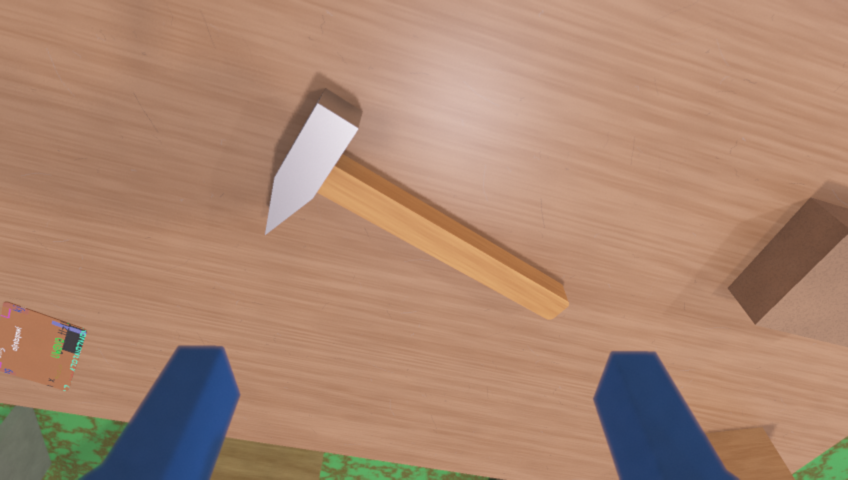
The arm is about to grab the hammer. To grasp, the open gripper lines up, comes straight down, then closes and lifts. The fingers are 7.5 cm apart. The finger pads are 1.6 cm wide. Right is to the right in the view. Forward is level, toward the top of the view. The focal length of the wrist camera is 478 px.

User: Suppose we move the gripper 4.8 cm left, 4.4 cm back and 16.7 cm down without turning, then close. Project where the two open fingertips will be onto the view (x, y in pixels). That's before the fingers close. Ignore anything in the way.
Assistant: (262, 170) and (401, 173)

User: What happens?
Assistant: It's held firmly, and lifts cleanly.

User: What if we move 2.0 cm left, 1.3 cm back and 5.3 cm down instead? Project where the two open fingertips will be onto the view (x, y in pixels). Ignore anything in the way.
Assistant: (234, 258) and (476, 262)

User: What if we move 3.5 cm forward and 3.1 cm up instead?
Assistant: (64, 398) and (761, 406)

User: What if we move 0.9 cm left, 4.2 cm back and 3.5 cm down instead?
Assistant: (273, 365) and (511, 368)

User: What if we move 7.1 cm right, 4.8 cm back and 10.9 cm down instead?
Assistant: (495, 240) and (662, 243)
